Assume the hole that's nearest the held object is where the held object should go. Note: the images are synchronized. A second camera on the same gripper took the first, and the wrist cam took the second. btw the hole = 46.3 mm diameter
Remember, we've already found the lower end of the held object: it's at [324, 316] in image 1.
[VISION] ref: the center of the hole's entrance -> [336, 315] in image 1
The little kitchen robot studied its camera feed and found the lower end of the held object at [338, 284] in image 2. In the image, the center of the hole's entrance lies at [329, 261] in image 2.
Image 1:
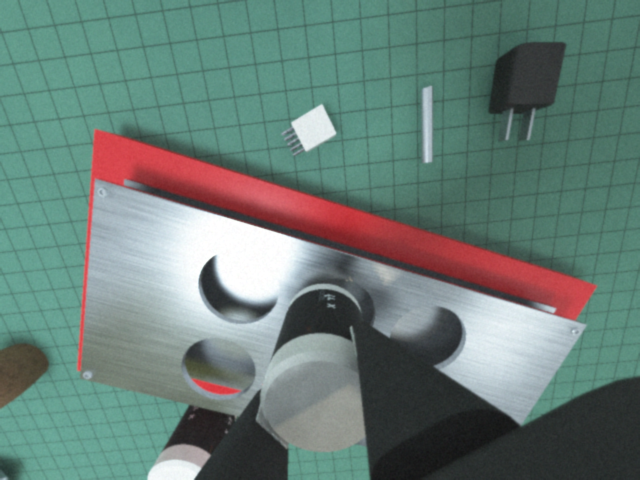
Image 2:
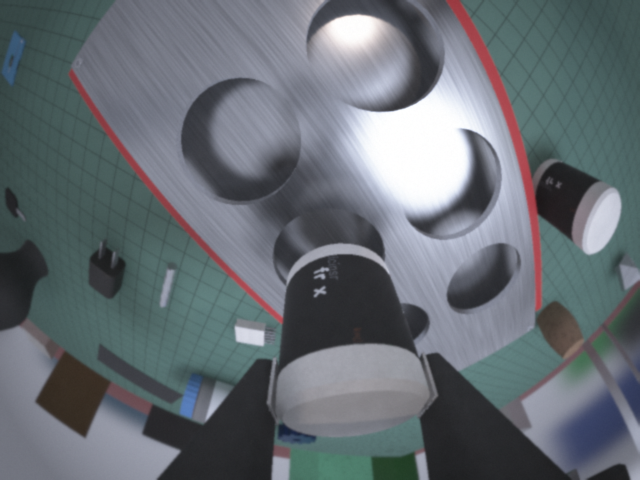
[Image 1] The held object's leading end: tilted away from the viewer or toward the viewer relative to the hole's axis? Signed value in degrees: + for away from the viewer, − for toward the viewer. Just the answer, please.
0

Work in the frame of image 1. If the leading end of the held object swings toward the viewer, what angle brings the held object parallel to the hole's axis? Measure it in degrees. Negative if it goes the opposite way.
0

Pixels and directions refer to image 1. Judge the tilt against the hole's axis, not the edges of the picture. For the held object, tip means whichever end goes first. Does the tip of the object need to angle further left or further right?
Further left

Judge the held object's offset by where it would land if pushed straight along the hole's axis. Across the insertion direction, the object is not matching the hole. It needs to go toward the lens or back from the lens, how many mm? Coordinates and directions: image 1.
Back from the lens, 3.7 mm.

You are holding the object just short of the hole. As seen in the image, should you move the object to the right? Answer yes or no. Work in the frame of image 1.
Yes

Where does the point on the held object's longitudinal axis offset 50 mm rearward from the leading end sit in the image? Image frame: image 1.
[321, 395]

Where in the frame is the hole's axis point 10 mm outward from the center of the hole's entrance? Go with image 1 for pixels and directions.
[337, 325]

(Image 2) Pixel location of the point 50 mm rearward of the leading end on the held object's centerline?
[352, 402]

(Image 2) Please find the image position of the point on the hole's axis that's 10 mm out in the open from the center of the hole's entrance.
[330, 276]

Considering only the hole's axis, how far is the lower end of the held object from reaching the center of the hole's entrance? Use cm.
0.65 cm

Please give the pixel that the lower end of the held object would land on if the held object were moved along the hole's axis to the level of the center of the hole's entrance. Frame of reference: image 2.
[337, 274]

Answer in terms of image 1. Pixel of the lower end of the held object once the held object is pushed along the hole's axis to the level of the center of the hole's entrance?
[324, 310]

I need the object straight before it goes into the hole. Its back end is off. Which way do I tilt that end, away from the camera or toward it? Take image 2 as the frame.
Toward the camera.

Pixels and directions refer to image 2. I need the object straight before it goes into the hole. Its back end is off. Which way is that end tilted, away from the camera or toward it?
Away from the camera.

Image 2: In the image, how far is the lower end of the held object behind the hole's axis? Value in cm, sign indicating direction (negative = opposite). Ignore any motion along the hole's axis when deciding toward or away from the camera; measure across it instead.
0.71
